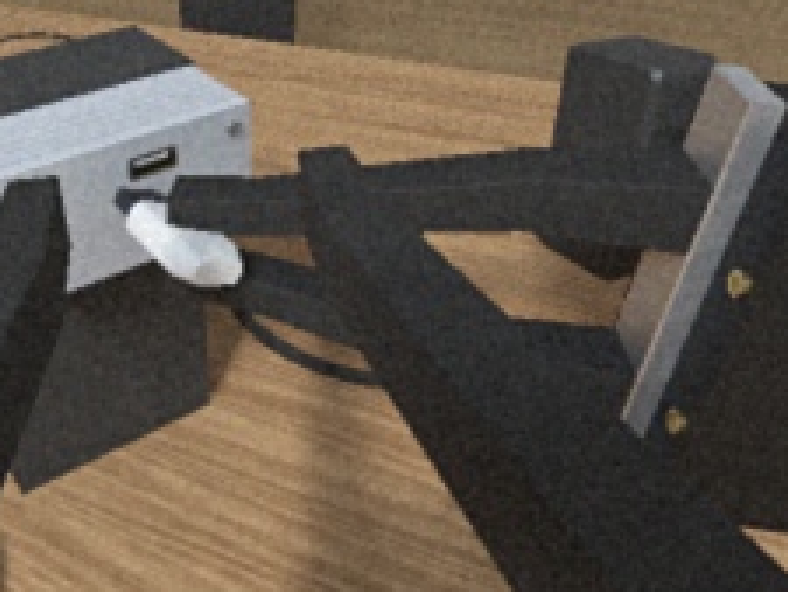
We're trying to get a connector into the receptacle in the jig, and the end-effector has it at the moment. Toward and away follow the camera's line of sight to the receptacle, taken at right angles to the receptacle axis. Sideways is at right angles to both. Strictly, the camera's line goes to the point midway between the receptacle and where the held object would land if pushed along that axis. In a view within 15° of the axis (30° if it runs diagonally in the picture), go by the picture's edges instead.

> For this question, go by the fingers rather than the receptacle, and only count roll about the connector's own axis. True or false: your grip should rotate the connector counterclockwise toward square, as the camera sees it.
True
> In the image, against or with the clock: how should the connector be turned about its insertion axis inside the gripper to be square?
against the clock
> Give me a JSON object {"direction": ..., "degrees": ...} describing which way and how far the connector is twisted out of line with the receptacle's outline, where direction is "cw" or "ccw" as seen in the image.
{"direction": "cw", "degrees": 22}
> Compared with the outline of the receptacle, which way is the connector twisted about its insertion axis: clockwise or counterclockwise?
It's twisted clockwise.
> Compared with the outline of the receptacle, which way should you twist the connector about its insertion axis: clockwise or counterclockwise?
Twist it counterclockwise.
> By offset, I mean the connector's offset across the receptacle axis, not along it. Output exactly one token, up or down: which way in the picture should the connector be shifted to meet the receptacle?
up
